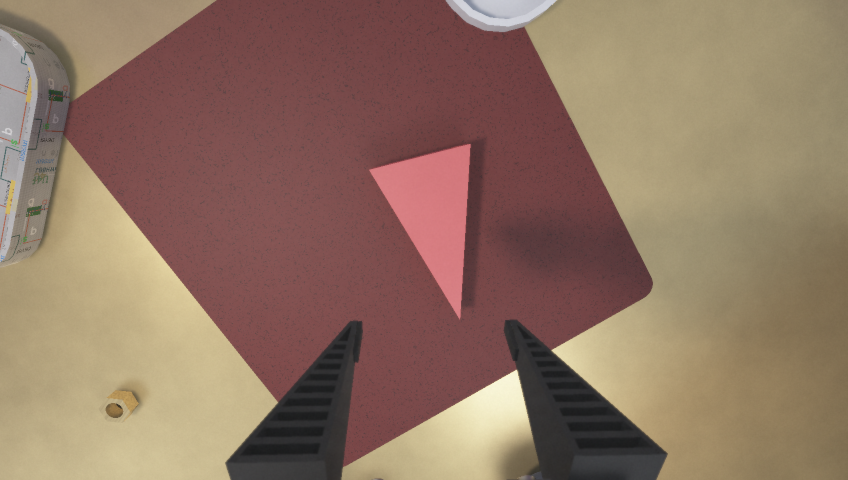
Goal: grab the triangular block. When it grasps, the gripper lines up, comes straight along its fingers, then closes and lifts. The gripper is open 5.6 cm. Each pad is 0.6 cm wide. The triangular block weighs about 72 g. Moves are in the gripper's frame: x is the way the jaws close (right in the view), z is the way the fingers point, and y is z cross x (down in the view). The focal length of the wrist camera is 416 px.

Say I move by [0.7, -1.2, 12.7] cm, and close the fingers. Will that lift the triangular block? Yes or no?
No
